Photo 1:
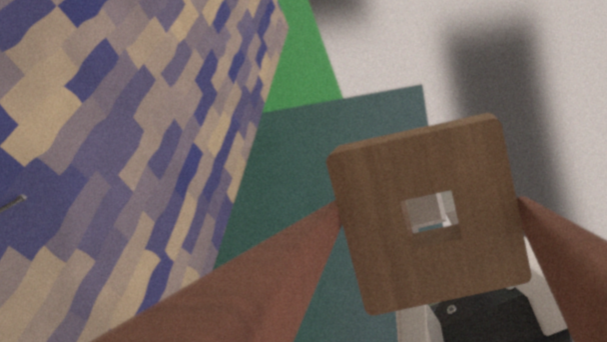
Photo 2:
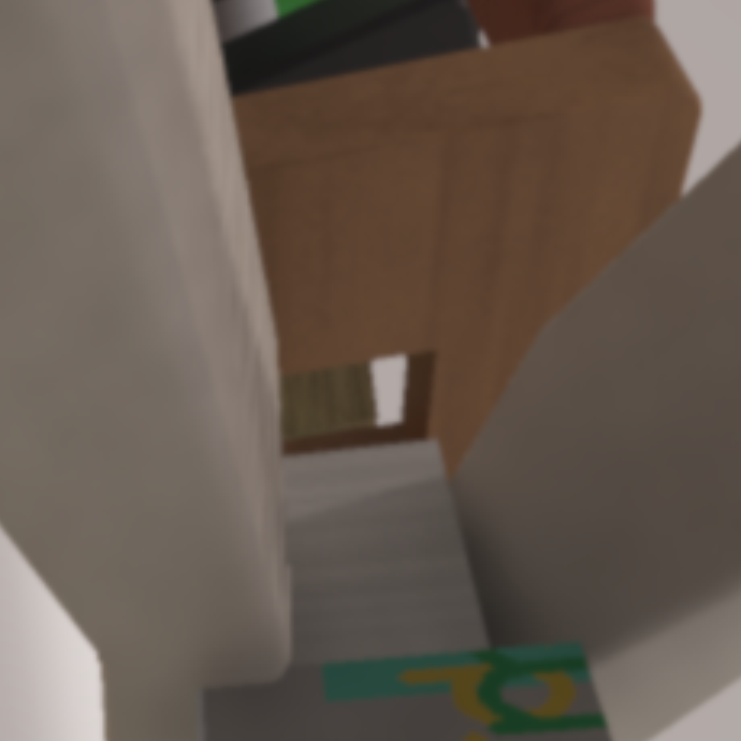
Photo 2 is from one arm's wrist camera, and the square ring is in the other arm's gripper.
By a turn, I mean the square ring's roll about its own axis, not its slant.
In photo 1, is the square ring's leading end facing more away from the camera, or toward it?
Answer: away
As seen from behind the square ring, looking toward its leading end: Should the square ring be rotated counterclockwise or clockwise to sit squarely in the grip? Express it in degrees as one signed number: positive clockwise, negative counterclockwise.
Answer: 12
